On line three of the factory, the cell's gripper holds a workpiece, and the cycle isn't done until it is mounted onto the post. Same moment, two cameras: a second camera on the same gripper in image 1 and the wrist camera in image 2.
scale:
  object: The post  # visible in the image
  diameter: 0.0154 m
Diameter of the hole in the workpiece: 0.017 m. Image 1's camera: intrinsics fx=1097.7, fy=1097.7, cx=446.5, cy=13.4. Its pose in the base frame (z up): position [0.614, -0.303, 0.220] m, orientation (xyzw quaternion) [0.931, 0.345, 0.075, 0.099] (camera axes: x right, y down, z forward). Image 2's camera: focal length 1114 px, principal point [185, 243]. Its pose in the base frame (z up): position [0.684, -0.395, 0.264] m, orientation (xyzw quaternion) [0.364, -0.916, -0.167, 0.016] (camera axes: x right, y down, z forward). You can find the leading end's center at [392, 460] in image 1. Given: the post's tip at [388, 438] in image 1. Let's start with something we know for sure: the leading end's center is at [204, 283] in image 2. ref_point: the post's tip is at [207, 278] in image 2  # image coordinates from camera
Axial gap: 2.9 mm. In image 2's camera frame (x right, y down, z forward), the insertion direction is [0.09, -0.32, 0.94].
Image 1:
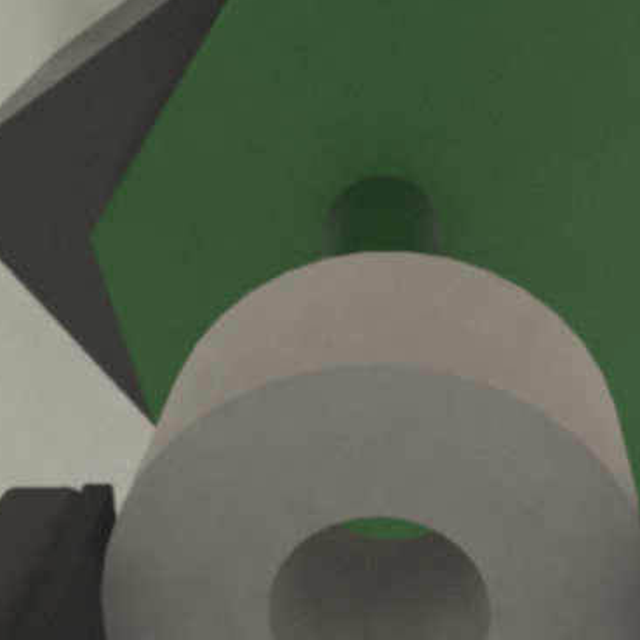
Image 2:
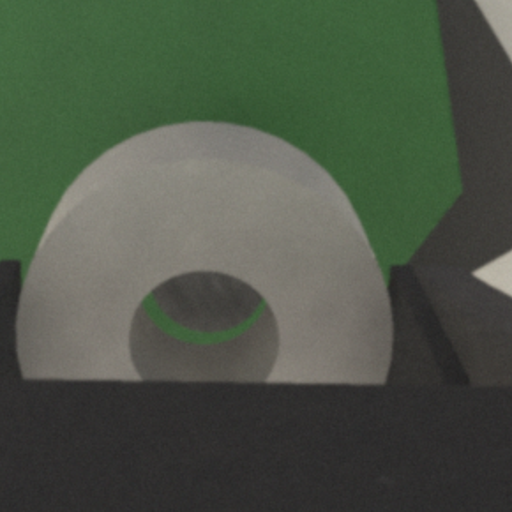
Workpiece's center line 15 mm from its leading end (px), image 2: [204, 329]
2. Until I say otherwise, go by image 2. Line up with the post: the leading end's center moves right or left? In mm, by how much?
Right, 0.3 mm
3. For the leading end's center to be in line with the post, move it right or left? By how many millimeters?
Right, 0.3 mm
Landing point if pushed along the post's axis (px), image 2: [205, 275]
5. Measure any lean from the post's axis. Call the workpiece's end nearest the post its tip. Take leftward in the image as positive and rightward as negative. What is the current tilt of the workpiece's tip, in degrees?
4°
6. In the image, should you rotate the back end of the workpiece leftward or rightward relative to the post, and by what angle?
Leftward, 4°
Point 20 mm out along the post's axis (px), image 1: [394, 596]
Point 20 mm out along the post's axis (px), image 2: [194, 339]
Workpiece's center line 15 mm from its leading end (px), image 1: [382, 579]
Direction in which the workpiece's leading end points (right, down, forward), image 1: [0.00, -0.23, 0.97]
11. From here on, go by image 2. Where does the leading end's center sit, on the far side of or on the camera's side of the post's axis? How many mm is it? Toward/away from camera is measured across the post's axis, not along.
Camera's side, 0.3 mm
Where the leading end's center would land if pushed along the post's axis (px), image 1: [391, 441]
